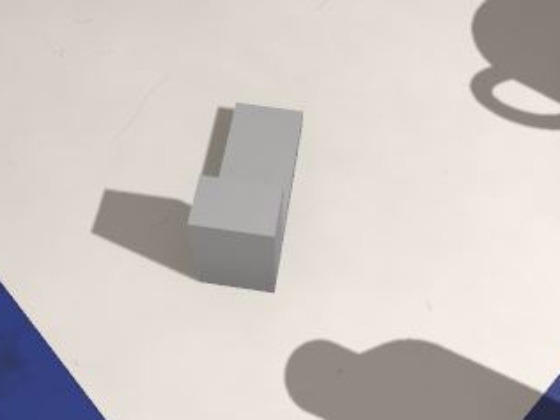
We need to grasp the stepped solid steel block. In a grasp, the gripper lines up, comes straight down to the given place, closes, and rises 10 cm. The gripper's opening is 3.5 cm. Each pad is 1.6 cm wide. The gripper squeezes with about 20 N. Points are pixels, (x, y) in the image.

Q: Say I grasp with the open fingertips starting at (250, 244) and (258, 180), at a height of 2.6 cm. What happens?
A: A finger hits the stepped solid steel block on the way in.
